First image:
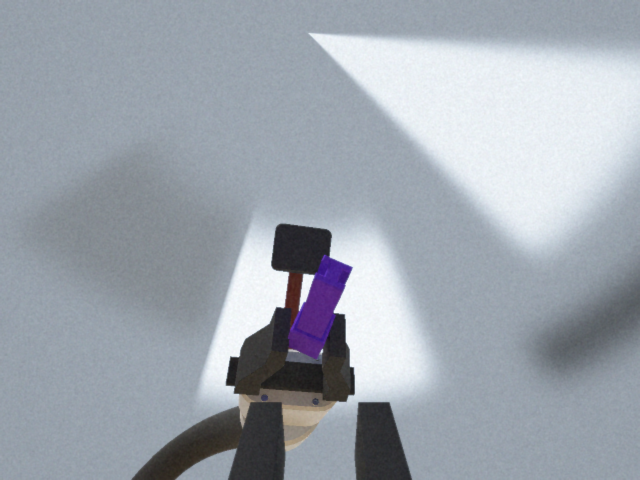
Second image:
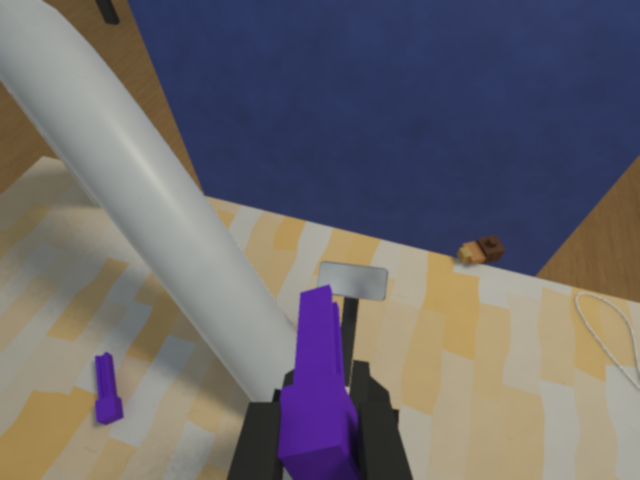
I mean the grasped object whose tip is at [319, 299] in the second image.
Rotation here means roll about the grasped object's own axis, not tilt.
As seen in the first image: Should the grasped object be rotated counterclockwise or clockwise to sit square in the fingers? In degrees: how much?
counterclockwise, 19 degrees
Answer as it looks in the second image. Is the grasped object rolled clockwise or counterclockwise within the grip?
counterclockwise
